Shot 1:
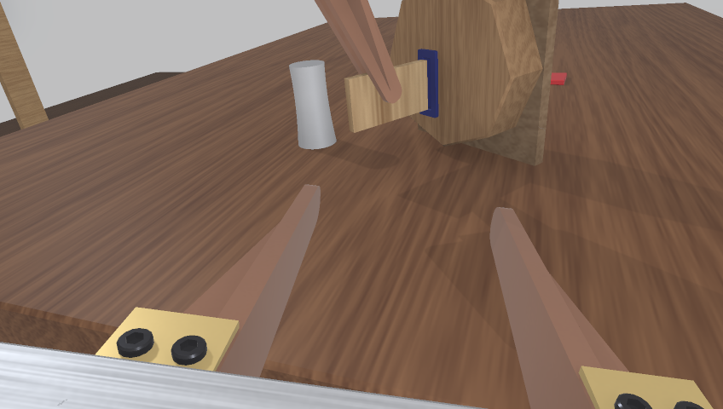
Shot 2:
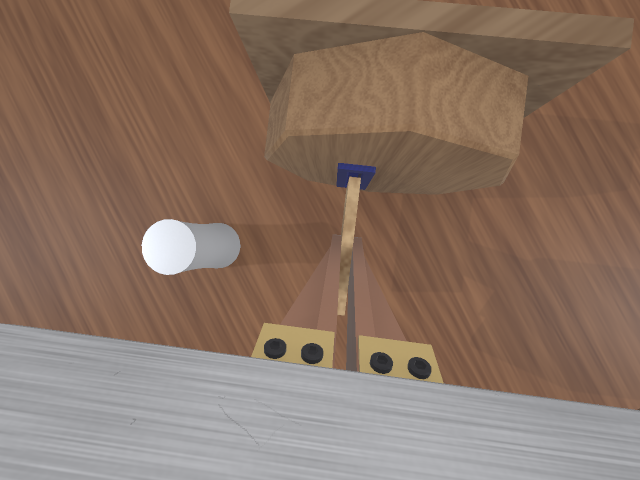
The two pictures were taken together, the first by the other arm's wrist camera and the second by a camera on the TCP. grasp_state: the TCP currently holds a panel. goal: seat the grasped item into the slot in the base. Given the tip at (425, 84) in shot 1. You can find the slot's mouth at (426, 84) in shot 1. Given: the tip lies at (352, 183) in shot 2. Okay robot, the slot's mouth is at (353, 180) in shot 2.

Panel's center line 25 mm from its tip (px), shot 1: (393, 93)
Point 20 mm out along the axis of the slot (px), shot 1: (401, 91)

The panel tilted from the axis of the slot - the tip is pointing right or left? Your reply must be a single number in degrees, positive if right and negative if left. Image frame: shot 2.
0
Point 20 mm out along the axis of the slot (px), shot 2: (348, 224)
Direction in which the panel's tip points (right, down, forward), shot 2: [0.12, -0.99, 0.00]
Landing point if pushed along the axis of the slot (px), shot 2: (353, 180)
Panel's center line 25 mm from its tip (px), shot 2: (346, 238)

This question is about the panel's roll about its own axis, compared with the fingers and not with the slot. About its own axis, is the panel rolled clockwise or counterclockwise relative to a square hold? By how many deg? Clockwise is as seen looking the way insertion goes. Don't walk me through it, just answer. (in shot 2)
0 degrees
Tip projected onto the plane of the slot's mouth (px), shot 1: (426, 84)
